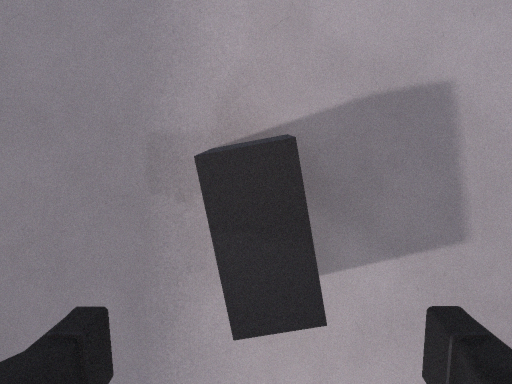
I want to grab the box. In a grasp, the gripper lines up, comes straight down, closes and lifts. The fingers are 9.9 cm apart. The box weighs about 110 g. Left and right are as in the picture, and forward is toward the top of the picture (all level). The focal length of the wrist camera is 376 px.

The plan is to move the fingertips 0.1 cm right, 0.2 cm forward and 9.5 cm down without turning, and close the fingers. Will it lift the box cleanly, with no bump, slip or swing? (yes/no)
yes

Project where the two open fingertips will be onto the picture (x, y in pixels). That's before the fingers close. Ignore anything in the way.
(180, 244) and (355, 244)

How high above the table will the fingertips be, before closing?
6.7 cm

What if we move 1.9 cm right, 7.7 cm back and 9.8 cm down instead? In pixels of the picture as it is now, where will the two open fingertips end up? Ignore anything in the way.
(215, 367) and (378, 368)

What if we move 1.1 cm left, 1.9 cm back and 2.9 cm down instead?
(116, 345) and (361, 345)
